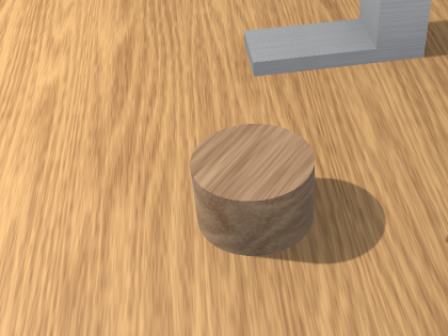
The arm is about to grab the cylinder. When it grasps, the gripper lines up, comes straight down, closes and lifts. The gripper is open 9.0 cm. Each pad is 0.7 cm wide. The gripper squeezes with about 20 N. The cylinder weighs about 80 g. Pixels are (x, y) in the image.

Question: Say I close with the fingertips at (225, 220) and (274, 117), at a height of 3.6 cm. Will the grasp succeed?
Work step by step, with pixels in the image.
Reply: Way in: clear.
The fingers overlap it by 0.3 cm from their tips.
Width at the pads: 6.5 cm
Once gripped, the pads press on it head-on.
Weight: about 80 g
Center of mass: (254, 187), 0.1 cm horizontally from the middle of where it's gripped
The pads can hold that.
Answer: Yes.
